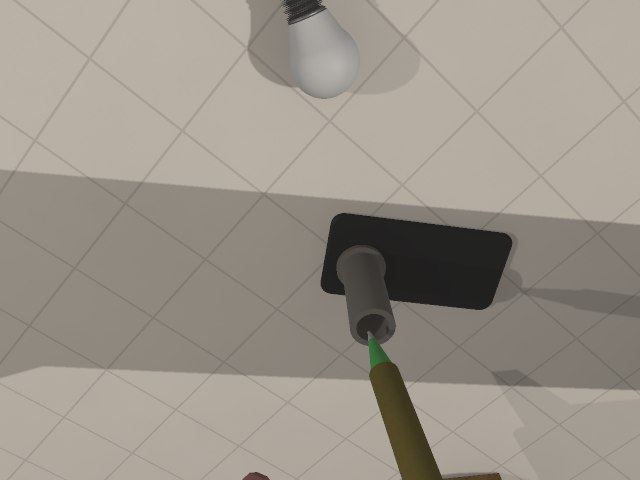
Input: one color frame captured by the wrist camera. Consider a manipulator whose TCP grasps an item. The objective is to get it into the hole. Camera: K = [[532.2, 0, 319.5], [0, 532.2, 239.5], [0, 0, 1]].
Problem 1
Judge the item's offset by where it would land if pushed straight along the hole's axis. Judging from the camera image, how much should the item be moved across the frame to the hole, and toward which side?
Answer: 1.4 mm toward the right
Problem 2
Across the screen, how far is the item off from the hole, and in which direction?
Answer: 1.4 mm to the left
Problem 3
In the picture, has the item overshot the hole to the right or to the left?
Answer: It has overshot to the left.
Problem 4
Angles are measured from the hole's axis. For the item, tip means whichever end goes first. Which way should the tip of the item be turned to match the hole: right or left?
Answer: Right
